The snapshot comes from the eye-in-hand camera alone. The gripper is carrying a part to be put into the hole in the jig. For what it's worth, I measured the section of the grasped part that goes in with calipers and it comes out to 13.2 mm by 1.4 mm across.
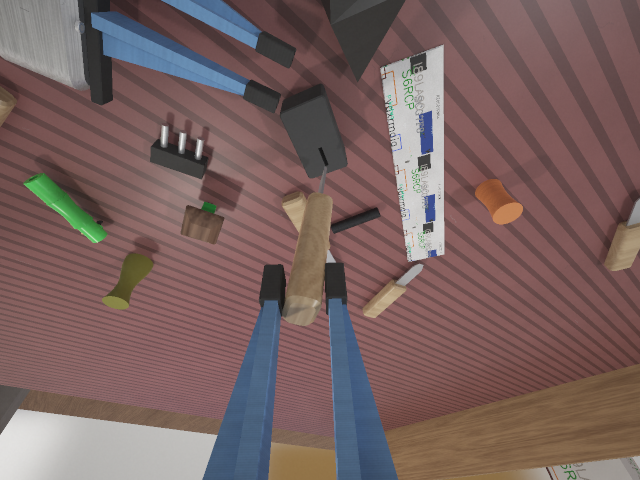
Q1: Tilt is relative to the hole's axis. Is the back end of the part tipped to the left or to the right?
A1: left
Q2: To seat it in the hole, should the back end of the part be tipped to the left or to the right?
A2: right
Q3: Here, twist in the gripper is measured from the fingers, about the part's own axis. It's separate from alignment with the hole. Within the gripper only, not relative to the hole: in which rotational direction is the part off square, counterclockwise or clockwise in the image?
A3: Clockwise
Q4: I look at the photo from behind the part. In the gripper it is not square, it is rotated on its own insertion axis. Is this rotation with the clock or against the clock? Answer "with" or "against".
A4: with
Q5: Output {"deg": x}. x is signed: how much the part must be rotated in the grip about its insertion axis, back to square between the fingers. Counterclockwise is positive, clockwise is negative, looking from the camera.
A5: {"deg": 16.3}
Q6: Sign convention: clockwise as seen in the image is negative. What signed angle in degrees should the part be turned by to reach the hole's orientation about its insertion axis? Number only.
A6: 36.1
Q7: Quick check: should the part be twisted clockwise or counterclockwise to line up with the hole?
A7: counterclockwise
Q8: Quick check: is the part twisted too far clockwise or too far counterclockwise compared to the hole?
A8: clockwise
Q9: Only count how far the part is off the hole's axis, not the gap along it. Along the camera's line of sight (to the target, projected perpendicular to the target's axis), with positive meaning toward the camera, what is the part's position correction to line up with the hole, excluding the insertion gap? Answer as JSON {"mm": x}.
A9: {"mm": 1.8}
